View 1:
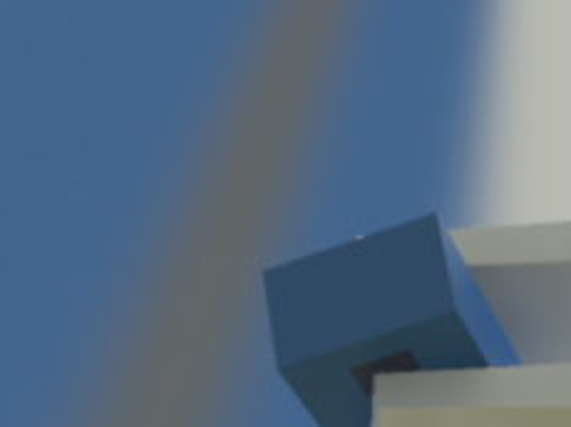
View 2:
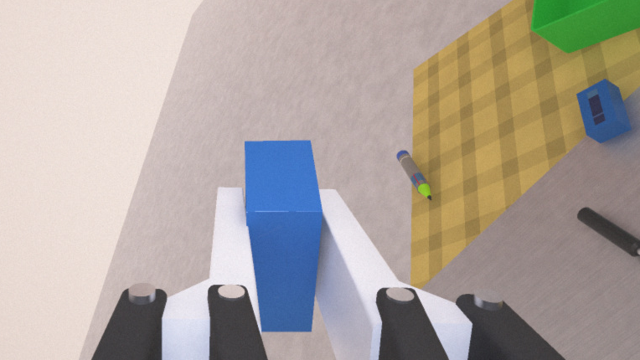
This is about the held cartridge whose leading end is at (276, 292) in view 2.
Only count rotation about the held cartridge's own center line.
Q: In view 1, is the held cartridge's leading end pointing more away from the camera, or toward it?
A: Toward
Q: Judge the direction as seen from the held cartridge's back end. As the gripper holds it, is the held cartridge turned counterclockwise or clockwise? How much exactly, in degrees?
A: 1 degree clockwise
